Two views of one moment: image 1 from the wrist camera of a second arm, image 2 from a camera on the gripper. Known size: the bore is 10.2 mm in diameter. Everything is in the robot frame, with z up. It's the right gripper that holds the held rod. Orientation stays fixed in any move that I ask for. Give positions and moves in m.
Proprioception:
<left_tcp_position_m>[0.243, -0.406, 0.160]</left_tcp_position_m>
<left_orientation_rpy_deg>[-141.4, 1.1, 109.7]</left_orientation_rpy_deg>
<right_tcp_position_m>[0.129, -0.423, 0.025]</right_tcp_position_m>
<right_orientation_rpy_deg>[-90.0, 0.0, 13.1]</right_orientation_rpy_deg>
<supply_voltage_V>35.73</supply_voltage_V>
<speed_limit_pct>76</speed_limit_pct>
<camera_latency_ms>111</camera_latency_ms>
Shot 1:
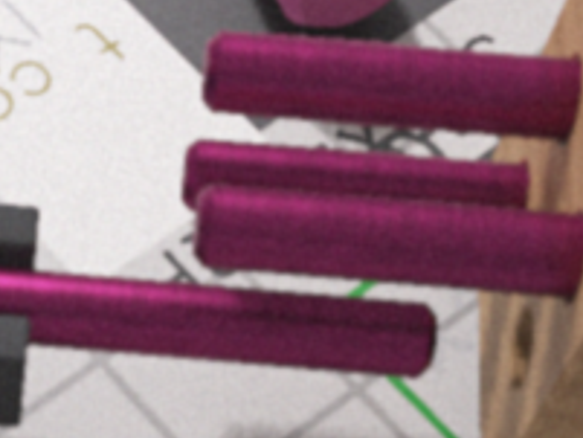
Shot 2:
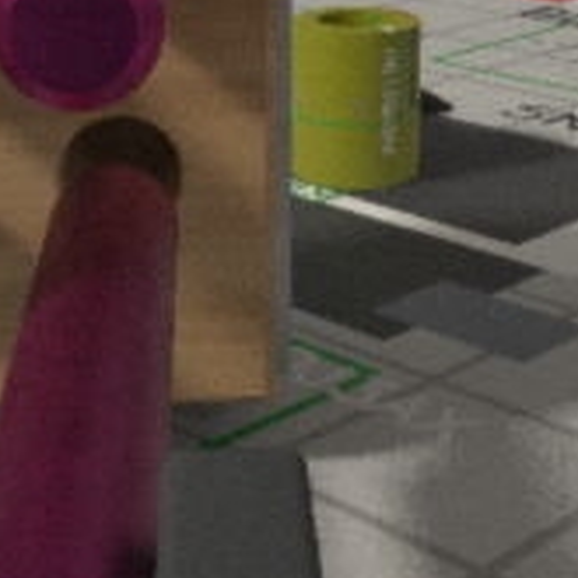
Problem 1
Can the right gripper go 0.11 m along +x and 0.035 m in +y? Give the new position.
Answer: [0.239, -0.388, 0.025]
